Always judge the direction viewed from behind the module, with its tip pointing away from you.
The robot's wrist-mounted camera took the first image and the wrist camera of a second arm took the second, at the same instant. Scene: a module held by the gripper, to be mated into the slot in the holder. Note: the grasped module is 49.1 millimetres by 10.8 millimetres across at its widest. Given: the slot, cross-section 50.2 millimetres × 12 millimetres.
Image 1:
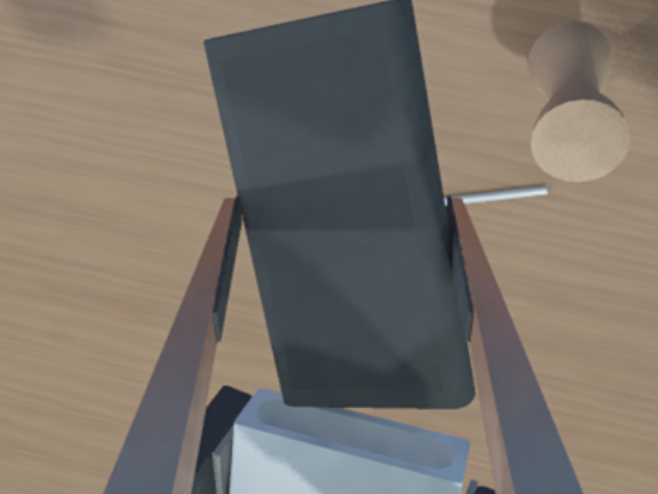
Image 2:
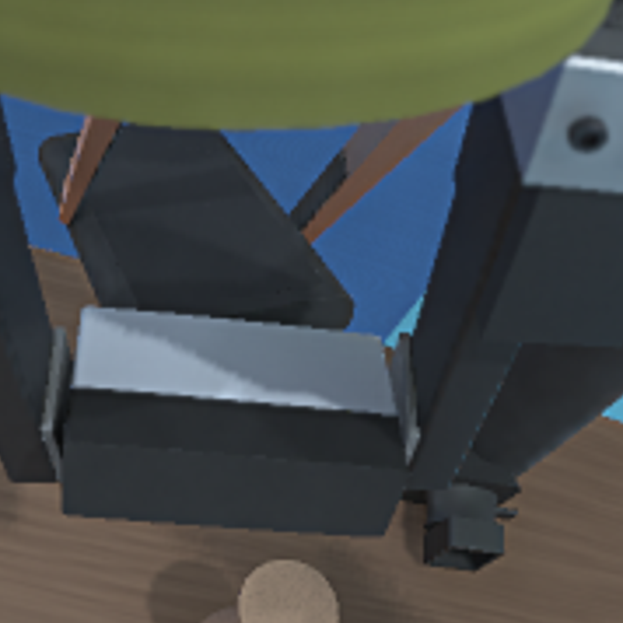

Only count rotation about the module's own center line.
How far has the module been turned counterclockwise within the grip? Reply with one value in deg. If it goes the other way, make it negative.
-23
